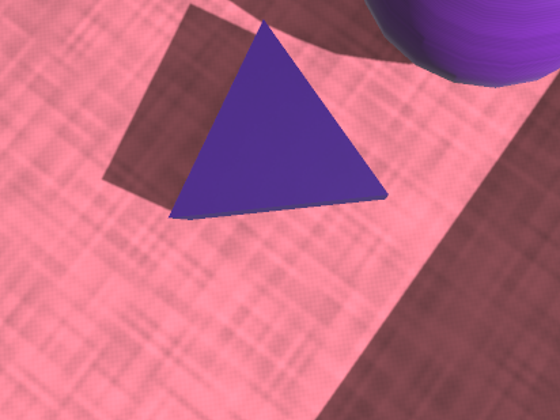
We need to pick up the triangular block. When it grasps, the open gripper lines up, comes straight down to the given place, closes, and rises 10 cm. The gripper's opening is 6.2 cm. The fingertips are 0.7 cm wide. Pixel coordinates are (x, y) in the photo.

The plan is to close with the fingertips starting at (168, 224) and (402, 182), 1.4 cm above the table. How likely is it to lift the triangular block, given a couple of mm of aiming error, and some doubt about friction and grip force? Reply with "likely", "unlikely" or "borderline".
likely
